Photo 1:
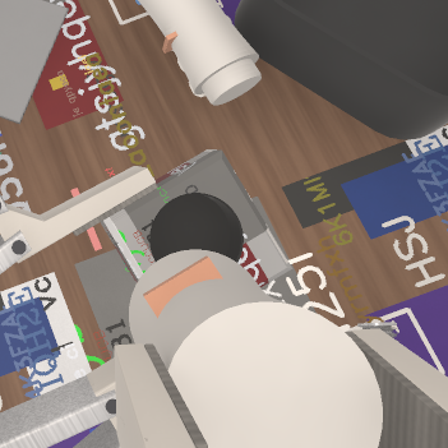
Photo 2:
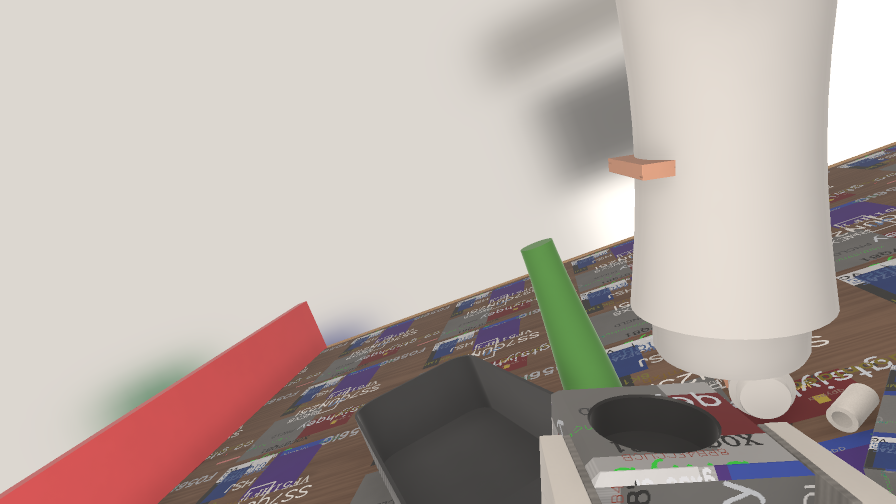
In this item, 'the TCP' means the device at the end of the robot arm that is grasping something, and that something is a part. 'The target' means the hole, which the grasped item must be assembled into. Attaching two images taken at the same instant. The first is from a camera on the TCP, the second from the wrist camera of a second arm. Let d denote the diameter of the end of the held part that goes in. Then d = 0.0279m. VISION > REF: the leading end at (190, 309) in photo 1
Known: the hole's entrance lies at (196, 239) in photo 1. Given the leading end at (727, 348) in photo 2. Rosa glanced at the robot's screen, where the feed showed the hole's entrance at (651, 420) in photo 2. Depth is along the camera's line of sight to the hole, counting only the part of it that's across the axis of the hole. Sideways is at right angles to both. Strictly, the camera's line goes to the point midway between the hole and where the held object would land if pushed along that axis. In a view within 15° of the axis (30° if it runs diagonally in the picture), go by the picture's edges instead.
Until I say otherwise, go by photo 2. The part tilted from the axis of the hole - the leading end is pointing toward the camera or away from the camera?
Away
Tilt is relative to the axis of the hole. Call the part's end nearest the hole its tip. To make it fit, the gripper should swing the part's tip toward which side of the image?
Left
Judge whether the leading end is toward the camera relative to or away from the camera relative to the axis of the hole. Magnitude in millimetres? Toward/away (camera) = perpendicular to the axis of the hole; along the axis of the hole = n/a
Toward, 10 mm
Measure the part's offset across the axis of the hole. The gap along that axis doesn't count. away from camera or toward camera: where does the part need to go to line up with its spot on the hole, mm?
away from camera, 10 mm
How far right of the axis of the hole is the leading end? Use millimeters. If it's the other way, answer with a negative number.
+15
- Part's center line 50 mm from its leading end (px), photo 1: (234, 362)
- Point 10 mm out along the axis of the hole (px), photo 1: (206, 244)
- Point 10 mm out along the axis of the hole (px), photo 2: (651, 380)
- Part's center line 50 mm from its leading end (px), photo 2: (722, 90)
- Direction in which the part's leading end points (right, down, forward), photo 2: [0.14, 0.96, 0.24]
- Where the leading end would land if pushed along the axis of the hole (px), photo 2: (725, 453)
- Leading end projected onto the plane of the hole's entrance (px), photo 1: (169, 290)
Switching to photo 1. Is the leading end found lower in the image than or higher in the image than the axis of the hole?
Lower
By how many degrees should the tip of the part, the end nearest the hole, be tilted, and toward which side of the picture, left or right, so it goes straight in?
7° to the left
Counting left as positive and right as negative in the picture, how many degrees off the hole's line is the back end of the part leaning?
7°
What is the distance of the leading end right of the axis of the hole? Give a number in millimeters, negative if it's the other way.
-9
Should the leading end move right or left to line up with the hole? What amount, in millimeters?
Right, 9 mm
